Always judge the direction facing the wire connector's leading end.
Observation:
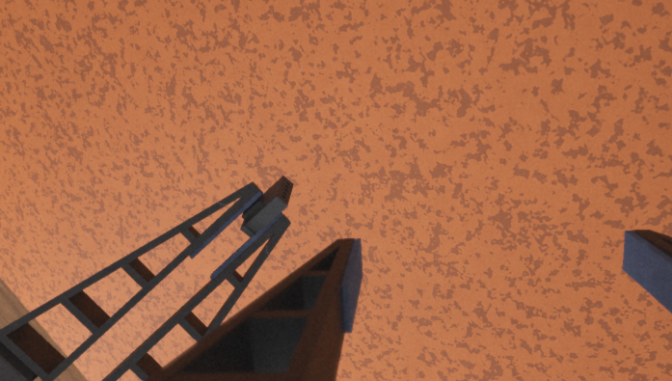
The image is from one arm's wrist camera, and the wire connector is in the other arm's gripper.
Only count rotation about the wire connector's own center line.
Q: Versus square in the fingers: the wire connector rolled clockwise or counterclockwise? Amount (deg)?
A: 14° counterclockwise
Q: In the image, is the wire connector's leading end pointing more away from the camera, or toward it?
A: toward
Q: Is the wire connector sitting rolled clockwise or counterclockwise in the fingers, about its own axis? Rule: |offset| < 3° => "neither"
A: counterclockwise
